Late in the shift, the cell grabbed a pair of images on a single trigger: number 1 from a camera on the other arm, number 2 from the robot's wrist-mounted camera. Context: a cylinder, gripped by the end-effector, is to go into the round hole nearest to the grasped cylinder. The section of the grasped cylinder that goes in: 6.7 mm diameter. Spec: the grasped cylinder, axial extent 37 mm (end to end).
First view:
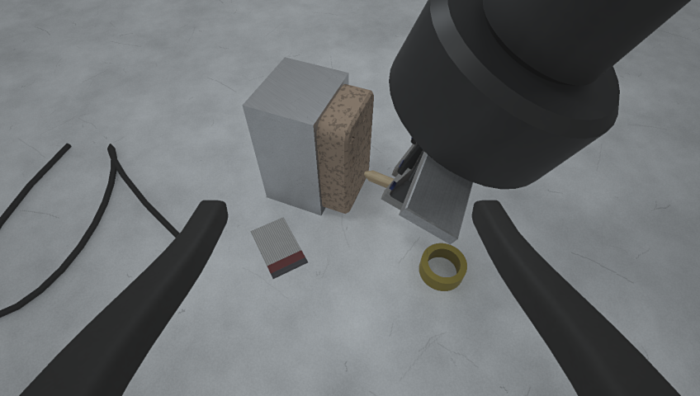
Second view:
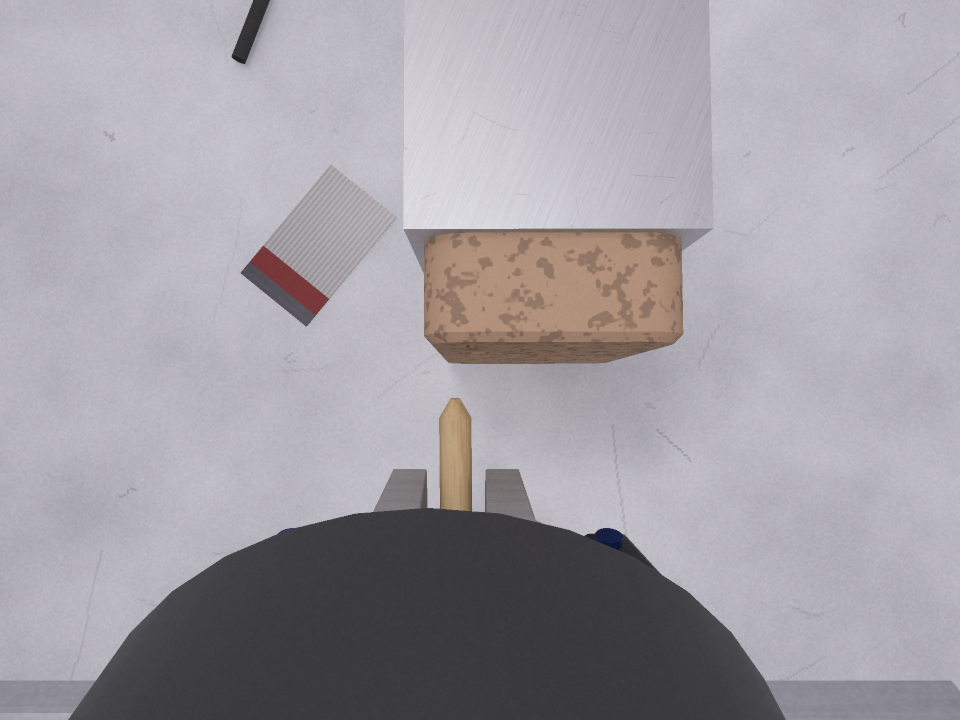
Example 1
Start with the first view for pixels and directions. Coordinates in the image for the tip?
(364, 173)
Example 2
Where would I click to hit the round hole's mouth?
(352, 162)
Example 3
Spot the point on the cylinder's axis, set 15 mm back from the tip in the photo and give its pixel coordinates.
(388, 182)
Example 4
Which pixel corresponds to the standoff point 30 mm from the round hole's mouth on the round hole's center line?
(400, 176)
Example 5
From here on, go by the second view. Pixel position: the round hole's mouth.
(475, 352)
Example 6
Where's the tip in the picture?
(455, 398)
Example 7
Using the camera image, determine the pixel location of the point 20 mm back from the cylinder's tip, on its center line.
(455, 493)
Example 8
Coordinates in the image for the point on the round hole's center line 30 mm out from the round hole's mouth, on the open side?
(475, 500)
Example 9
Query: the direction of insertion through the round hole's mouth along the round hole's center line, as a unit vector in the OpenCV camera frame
[0.00, -1.00, 0.05]
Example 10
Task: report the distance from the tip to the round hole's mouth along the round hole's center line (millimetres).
9.3 mm
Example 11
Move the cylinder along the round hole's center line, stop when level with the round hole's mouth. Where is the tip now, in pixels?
(455, 353)
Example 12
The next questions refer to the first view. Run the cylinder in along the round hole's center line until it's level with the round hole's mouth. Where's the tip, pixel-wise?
(349, 168)
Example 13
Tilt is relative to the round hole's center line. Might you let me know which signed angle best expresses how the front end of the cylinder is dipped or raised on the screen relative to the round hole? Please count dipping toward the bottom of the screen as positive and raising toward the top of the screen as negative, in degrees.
-5°
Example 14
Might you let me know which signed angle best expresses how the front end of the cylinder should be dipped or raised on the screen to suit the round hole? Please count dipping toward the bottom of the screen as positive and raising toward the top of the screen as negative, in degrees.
+5°
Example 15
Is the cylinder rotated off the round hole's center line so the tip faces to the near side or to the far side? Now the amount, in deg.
near side, 6°
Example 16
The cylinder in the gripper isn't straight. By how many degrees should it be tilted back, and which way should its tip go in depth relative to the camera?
6°, tip away from the camera
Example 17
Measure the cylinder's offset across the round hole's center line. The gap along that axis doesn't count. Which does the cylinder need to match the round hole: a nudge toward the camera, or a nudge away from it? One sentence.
It needs a nudge away from the camera.
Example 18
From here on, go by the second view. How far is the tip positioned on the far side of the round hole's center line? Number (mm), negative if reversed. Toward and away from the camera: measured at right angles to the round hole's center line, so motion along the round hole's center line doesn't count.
1.4
